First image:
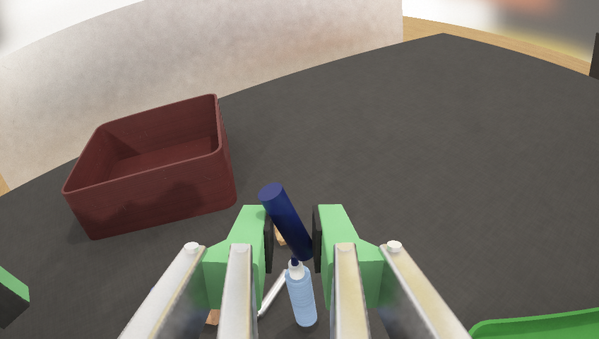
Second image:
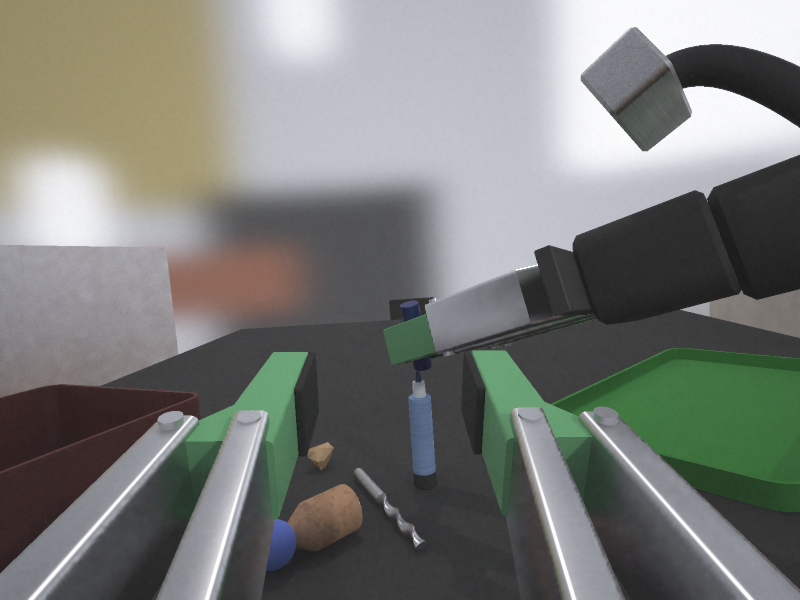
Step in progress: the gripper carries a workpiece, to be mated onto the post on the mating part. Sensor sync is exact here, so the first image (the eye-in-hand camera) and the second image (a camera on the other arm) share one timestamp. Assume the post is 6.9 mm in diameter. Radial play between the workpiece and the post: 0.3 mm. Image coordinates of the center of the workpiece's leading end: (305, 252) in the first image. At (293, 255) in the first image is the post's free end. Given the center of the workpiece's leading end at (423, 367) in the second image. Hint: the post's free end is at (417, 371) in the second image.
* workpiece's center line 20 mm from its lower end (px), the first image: (287, 221)
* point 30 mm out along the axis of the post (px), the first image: (282, 203)
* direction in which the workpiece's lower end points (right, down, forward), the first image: [0.37, 0.76, 0.54]
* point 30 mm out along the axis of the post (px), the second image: (413, 315)
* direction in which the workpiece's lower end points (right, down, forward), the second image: [0.21, 0.93, 0.30]
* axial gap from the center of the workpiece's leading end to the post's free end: 1.3 mm
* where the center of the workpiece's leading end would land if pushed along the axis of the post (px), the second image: (423, 369)
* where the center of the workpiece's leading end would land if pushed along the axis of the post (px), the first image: (306, 254)
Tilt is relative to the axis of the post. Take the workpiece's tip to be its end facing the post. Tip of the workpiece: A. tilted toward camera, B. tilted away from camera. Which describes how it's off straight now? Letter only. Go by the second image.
B
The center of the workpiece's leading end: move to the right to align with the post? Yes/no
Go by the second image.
no
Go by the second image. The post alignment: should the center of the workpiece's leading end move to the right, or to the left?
left
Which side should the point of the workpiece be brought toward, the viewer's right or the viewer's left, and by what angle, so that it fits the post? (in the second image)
The viewer's left, 8°
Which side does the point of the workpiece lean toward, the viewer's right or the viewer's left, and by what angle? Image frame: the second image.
The viewer's right, 8°
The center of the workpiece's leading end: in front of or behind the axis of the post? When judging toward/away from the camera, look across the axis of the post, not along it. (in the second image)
behind
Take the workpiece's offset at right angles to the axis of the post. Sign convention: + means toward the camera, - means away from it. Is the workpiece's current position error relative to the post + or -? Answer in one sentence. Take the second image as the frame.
The error is -.
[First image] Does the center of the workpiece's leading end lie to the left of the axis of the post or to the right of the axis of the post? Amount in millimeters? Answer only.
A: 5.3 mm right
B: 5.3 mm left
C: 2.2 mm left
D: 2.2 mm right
A
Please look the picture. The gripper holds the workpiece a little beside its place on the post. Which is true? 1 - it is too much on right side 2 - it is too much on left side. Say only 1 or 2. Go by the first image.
1
